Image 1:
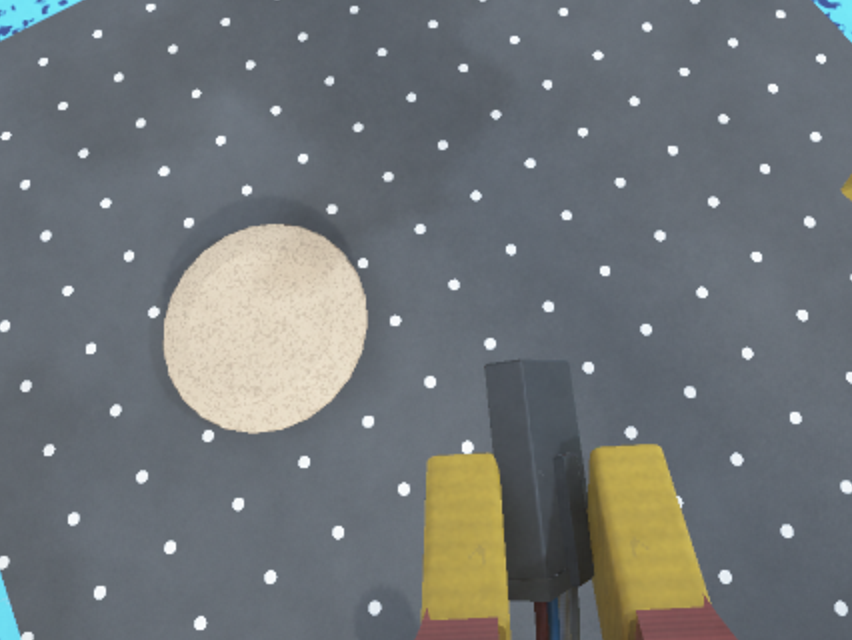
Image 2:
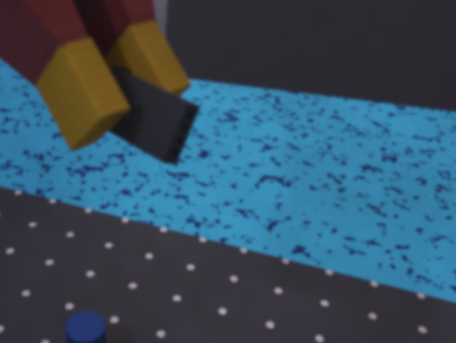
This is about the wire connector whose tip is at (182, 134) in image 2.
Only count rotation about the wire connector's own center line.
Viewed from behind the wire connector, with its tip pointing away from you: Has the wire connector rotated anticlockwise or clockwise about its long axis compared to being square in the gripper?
Anticlockwise
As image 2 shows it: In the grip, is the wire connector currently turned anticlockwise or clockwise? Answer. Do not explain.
Clockwise
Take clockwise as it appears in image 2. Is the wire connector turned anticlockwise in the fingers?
No
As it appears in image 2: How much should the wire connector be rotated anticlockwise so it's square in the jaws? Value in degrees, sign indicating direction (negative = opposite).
+29.4
